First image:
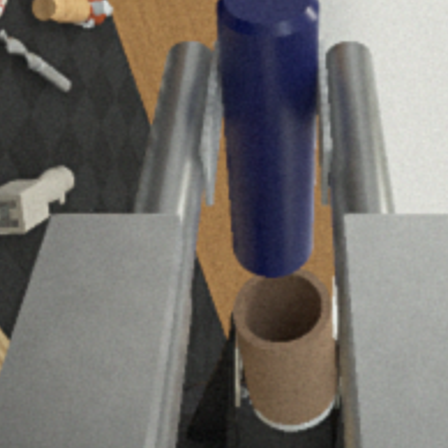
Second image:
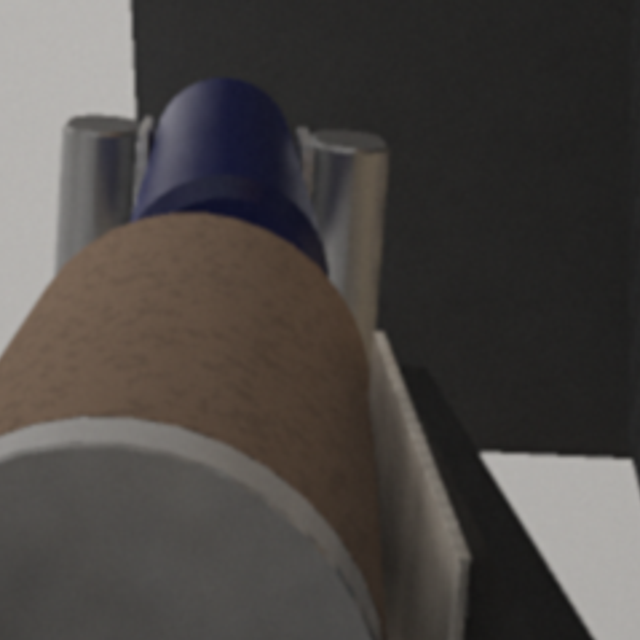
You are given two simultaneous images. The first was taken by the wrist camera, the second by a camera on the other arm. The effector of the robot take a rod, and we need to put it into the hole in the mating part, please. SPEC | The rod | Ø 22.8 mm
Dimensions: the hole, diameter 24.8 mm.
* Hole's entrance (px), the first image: (282, 306)
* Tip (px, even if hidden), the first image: (272, 247)
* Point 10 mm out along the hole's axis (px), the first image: (279, 285)
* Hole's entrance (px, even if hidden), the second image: (192, 386)
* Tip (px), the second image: (223, 285)
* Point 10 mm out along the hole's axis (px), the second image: (204, 343)
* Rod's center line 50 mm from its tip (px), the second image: (223, 186)
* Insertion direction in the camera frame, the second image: [-0.08, 0.12, -0.99]
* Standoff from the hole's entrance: 27.3 mm
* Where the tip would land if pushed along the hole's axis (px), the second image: (196, 389)
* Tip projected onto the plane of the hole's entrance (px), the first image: (281, 307)

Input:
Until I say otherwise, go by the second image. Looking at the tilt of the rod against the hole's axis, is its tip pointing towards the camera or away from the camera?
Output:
Towards

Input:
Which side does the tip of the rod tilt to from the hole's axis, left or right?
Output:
Right

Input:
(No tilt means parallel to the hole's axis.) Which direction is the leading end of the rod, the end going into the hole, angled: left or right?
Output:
right
